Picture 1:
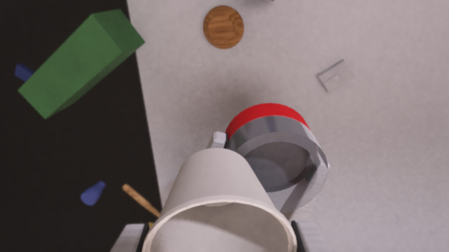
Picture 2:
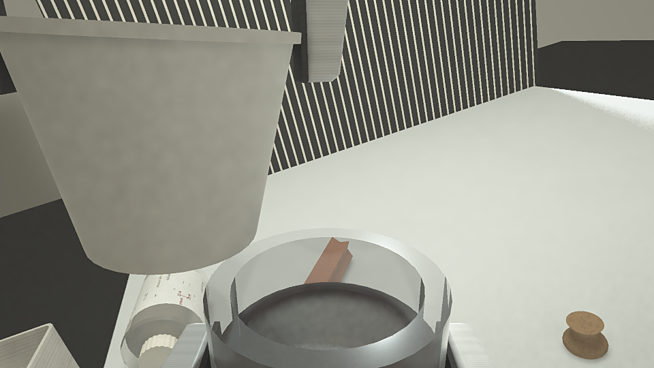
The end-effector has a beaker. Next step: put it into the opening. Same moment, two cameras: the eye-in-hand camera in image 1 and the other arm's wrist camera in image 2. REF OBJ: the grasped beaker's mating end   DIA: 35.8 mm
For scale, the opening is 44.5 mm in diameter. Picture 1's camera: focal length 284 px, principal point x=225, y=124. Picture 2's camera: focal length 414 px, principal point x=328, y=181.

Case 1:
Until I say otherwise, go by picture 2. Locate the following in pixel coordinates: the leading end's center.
x=175, y=231
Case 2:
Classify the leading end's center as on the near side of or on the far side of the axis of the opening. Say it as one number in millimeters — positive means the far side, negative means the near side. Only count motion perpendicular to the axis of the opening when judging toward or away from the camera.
7.3
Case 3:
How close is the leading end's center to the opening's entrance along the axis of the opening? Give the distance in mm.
12.9 mm
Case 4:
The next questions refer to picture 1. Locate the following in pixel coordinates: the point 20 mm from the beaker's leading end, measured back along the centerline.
x=217, y=209
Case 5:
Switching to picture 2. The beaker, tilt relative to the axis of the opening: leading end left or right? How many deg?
3° left
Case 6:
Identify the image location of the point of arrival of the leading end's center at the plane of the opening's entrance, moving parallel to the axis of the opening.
x=183, y=281
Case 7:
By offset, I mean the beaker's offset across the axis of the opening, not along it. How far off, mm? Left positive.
33.1 mm
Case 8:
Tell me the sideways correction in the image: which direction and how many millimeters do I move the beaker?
Right, 33.1 mm
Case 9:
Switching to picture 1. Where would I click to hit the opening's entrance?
x=276, y=176
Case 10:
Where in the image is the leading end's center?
x=215, y=179
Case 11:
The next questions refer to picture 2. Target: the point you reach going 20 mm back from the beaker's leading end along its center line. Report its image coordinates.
x=168, y=145
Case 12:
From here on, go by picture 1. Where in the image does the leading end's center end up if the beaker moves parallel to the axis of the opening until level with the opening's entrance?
x=215, y=163
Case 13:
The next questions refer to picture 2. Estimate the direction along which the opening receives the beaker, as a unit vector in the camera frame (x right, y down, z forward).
[0.01, 0.94, 0.34]
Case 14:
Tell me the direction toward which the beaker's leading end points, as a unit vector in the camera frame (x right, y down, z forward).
[-0.05, 0.94, 0.32]
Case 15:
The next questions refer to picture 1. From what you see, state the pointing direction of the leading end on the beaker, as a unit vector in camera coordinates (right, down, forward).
[-0.08, -0.47, 0.88]
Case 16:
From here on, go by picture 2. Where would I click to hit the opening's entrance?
x=327, y=281
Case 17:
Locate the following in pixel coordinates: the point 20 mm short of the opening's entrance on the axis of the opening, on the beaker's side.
x=326, y=202
